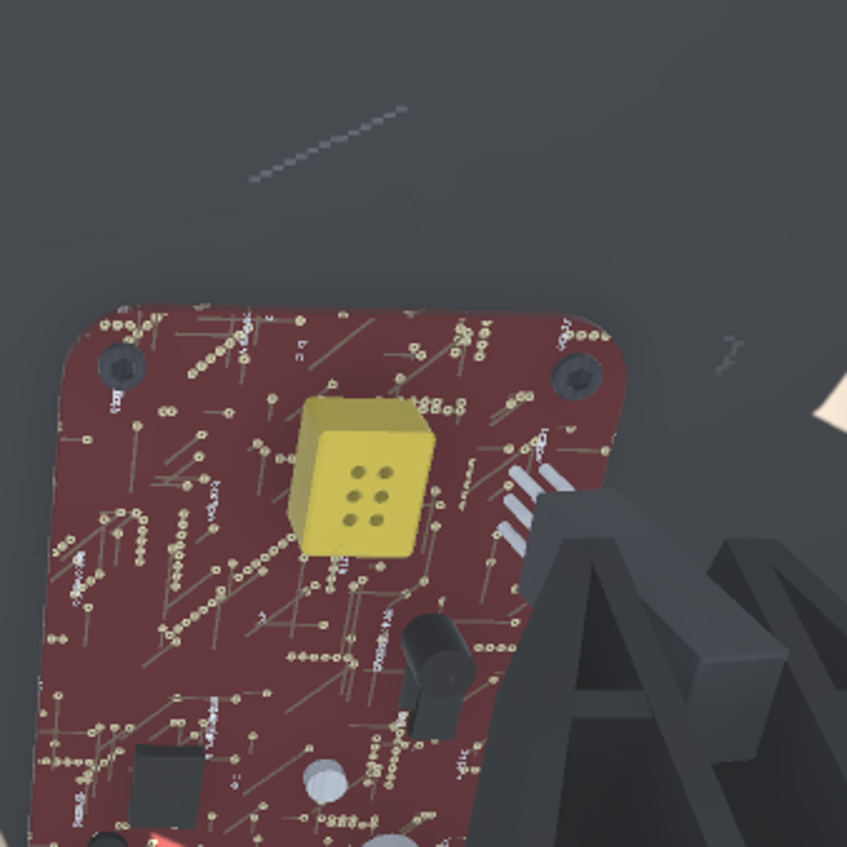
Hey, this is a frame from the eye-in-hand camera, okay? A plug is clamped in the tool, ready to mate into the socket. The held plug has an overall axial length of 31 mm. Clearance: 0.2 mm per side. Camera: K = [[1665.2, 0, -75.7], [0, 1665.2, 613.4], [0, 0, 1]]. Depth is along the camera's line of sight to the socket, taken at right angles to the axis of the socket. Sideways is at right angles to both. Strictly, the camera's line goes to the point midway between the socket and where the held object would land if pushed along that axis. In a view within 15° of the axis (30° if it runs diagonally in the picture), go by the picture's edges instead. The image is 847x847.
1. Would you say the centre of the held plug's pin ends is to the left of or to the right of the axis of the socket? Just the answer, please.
Right
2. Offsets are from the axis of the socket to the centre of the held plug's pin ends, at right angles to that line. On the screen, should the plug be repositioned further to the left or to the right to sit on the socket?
It should be repositioned further to the left.
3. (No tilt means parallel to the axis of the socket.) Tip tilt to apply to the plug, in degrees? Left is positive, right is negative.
-7°
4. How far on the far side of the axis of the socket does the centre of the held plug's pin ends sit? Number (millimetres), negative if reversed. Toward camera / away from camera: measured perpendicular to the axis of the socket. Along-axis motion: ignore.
-4.7
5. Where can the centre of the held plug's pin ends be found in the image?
(523, 498)
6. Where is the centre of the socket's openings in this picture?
(368, 497)
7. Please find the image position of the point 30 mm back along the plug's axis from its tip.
(723, 704)
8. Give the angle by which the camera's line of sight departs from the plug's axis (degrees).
38°
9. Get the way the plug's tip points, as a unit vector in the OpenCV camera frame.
[-0.13, -0.51, 0.85]
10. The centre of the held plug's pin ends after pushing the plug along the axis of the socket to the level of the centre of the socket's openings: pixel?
(457, 398)
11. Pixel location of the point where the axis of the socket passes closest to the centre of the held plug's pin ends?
(421, 605)
